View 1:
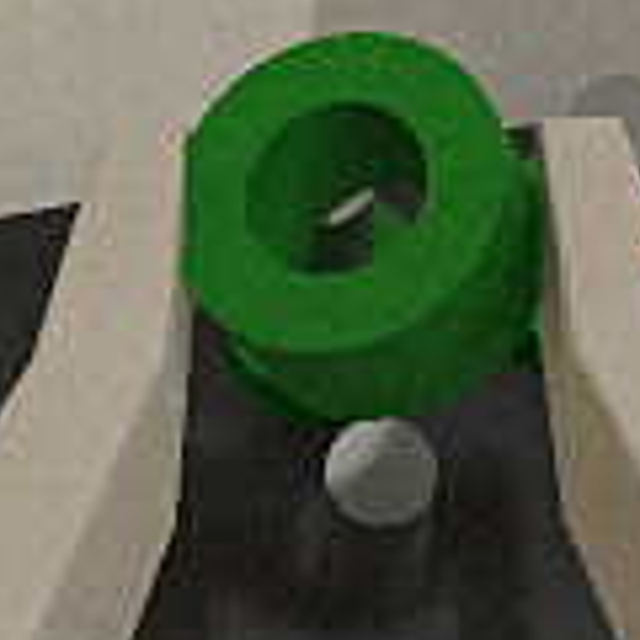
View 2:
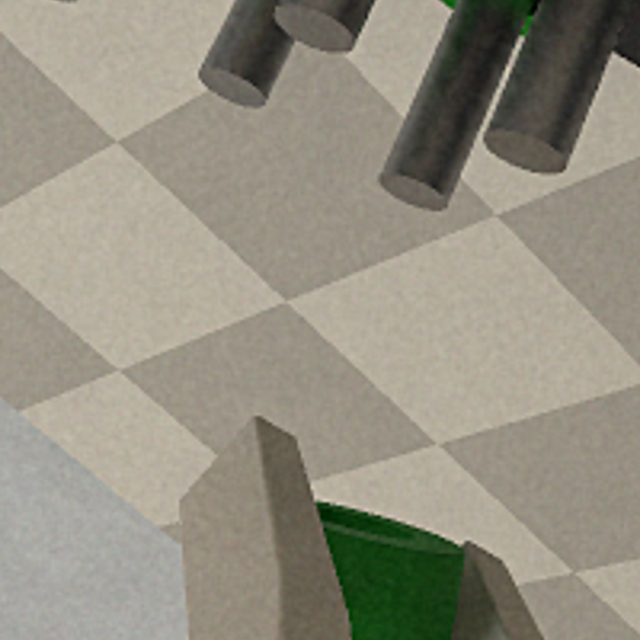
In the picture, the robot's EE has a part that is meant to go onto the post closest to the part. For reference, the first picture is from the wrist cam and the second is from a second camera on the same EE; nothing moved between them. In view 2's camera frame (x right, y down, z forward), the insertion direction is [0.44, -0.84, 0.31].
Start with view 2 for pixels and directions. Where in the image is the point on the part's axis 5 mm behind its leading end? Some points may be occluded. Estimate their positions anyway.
(346, 571)

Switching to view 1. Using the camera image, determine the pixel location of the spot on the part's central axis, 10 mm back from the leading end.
(345, 201)

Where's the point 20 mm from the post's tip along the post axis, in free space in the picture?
(384, 405)

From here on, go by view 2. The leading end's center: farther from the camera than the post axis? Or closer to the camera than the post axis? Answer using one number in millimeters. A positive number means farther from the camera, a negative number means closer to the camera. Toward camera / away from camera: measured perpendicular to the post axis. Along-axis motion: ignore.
+2

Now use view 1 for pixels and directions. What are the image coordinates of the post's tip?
(381, 471)

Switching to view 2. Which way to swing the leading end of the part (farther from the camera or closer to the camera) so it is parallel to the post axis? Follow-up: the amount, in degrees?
farther, 14°

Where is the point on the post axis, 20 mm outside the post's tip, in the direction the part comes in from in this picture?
(459, 313)

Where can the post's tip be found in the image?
(524, 152)

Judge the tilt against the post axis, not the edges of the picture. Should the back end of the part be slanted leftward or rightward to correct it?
It should be slanted leftward.

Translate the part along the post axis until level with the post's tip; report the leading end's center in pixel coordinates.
(507, 154)

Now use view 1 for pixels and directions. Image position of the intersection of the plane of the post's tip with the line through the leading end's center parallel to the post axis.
(381, 438)

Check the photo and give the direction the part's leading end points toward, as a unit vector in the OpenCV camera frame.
[0.29, 0.46, 0.84]

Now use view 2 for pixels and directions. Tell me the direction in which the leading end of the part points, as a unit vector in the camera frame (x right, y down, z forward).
[0.22, -0.97, 0.13]

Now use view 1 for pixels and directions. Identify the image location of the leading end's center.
(389, 265)

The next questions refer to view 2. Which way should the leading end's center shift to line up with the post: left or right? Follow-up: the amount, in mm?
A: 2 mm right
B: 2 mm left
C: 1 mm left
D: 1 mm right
A

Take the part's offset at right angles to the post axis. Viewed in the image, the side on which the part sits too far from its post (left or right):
Left

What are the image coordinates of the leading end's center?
(356, 522)
